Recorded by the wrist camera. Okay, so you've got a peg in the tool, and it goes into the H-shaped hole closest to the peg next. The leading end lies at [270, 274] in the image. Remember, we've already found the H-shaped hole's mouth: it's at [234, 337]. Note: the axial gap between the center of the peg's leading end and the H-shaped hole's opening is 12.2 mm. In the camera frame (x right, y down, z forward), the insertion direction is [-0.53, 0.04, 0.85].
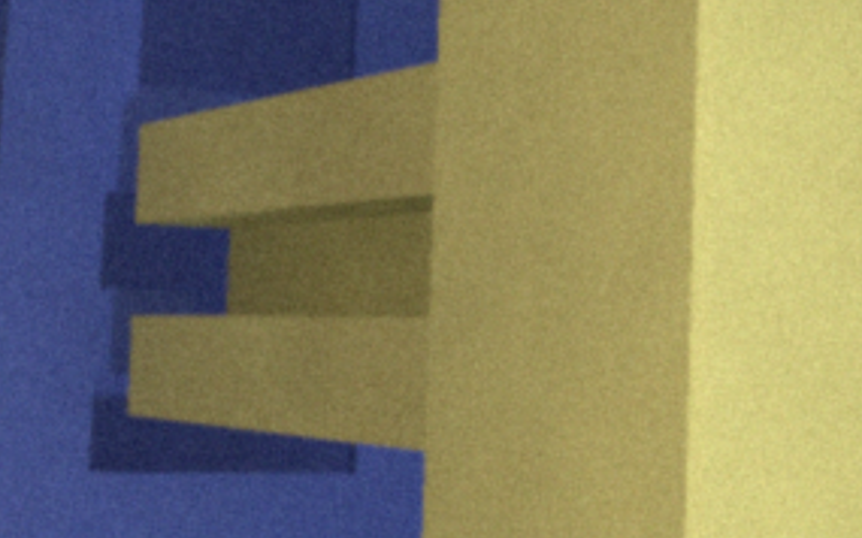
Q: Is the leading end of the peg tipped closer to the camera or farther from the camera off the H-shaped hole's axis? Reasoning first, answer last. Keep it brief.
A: If it were straight, the peg would be seen about 19° from end-on
It's seen about 23° from end-on
Its back end leans 23 - 19 = 4° farther from the camera, so its leading end points closer to the camera
Answer: closer

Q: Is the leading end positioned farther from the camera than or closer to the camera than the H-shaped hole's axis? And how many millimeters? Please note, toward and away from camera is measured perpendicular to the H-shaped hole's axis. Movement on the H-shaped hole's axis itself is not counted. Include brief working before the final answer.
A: Leading end at [270, 274], H-shaped hole at [234, 337]
Gap along the axis ≈ 12.2 mm
Pushed straight in, it lands at [243, 276]
Its miss has a component of 9.8 px farther from the camera
Scale that way ≈ 6.61 px/mm
Offset = 9.8 / 6.61 = 1.5 mm
Answer: 1.5 mm farther

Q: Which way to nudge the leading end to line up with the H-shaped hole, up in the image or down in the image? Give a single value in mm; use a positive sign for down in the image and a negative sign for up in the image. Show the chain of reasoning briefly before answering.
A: Leading end at [270, 274], H-shaped hole at [234, 337]
Gap along the axis ≈ 12.2 mm
Pushed straight in, it lands at [243, 276]
Its miss has a component of 60.4 px up in the image
Scale that way ≈ 6.73 px/mm
Offset = 60.4 / 6.73 = 9.0 mm
Answer: +9.0

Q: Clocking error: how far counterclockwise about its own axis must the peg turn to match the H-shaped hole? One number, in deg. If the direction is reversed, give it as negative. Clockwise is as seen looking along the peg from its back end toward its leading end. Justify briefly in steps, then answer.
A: Across its leading end, its midline runs from [265, 414] to [275, 136]
Matched to the H-shaped hole, that would run from [262, 414] to [278, 137]
So it's rolled about 1° counterclockwise
Answer: -1

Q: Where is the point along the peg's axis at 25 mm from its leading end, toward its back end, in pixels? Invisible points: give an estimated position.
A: [346, 272]

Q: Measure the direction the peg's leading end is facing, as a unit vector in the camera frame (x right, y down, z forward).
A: [-0.59, 0.03, 0.80]

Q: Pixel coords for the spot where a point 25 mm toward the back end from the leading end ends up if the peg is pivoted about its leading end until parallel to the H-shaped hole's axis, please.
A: [332, 271]

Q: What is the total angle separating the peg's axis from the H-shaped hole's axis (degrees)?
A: 5
